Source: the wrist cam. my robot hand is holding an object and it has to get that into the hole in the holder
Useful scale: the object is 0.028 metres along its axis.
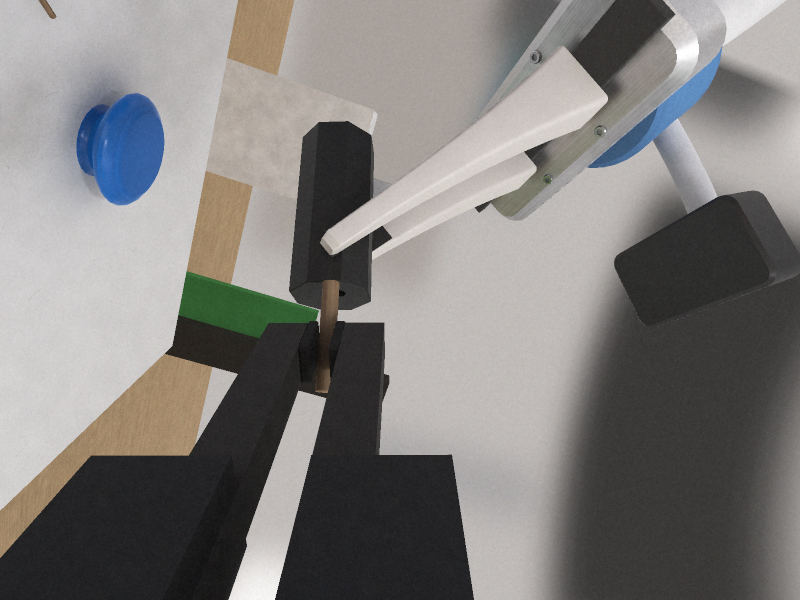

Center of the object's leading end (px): [331, 282]
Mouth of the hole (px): [336, 293]
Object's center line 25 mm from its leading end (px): [325, 379]
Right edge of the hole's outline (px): [345, 293]
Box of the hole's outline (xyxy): [327, 289, 345, 296]
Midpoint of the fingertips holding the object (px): [328, 337]
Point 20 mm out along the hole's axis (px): [333, 359]
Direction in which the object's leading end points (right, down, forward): [0.01, -0.94, 0.33]
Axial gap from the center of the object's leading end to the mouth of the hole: 4.1 mm
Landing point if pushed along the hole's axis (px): [331, 268]
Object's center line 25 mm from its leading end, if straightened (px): [325, 378]
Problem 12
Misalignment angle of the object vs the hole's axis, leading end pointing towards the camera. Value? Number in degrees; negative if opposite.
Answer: +2.3
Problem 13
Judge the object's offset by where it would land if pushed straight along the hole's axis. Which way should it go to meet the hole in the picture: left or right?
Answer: Right
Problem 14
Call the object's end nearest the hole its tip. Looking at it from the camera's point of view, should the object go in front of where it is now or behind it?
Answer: behind
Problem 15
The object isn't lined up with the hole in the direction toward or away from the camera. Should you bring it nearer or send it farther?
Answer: Farther
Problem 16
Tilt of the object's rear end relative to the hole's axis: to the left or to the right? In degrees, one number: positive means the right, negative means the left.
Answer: -0.4
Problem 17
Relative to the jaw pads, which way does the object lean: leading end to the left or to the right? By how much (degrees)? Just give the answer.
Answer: Right, 0.7°
